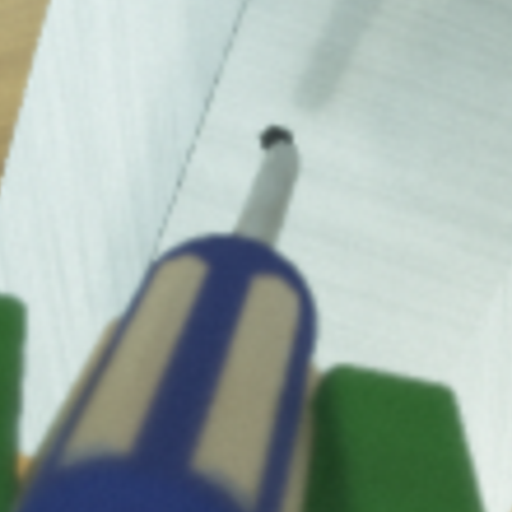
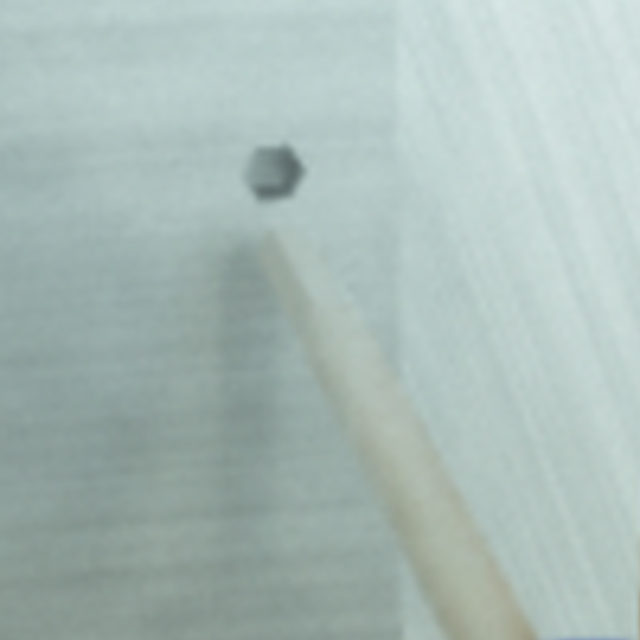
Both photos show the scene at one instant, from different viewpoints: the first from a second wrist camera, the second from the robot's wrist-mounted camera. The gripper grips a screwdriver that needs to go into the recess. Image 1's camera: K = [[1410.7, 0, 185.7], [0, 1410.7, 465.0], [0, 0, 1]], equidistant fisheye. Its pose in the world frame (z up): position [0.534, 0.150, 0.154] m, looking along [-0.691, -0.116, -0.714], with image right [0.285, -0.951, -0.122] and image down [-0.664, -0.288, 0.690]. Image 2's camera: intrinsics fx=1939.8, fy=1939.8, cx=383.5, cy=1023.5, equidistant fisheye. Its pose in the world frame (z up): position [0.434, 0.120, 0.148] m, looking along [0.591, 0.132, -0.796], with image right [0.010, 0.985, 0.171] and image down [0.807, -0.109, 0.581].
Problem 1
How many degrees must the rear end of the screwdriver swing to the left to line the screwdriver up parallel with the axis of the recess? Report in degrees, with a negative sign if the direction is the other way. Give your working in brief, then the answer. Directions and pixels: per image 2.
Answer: Tip at [286, 247]
30 mm back along its center line: [437, 535]
If it were straight, that would be at [368, 391]
The difference has a component of 75.1 px to the right
At about 20.97 px/mm, that's 75.1 / 20.97 = 3.6 mm
Its rear end leans asin(3.6 / 30) = 7° that way, so its tip points to the left
Final answer: 7
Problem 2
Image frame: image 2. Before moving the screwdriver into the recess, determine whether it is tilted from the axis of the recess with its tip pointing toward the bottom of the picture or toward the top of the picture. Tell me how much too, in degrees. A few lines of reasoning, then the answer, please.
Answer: Tip at [286, 247]
30 mm back along its center line: [437, 535]
If it were straight, that would be at [368, 391]
The difference has a component of 157.5 px toward the bottom of the picture
At about 19.78 px/mm, that's 157.5 / 19.78 = 8.0 mm
Its rear end leans asin(8.0 / 30) = 15° that way, so its tip points toward the top of the picture
Final answer: up, 15 degrees
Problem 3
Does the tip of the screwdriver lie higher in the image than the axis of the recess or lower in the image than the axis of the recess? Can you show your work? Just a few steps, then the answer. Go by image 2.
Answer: Tip at [286, 247], recess at [273, 173]
Gap along the axis ≈ 8.2 mm
Pushed straight in, it lands at [270, 219]
Its miss has a component of 45.9 px toward the bottom of the picture
Scale that way ≈ 15.02 px/mm
Offset = 45.9 / 15.02 = 3.1 mm
Final answer: lower
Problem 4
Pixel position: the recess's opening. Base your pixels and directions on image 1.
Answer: [276, 140]
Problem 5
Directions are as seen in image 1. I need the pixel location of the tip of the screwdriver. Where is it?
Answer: [283, 158]
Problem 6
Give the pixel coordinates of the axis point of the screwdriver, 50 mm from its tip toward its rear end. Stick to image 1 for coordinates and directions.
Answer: [218, 342]
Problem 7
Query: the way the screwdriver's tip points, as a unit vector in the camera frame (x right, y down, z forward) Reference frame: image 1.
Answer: [0.15, -0.45, 0.88]
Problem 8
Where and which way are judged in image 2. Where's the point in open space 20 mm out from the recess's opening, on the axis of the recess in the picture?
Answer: [317, 240]
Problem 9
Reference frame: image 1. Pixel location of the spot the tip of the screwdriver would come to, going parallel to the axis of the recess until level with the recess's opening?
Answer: [288, 118]
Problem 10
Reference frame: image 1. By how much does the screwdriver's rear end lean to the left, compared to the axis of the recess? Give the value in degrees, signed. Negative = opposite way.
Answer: 3
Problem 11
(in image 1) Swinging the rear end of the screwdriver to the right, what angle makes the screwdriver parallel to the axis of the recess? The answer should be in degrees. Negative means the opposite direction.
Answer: 3
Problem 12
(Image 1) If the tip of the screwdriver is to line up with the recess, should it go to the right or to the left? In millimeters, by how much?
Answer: left, 0.9 mm
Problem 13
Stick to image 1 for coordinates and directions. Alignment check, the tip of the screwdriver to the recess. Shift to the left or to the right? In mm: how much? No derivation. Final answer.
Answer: left, 0.9 mm
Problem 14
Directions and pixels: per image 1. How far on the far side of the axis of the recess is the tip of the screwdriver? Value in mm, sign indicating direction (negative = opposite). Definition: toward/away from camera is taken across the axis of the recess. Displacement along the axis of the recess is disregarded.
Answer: -2.9
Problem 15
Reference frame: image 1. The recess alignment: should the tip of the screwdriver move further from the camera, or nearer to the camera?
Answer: further
